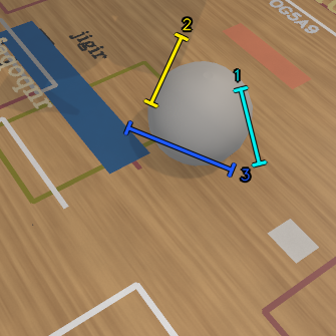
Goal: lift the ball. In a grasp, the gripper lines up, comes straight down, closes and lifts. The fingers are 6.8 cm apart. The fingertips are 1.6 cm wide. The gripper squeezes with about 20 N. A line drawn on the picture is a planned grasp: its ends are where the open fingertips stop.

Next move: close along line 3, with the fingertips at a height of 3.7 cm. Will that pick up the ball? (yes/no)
no
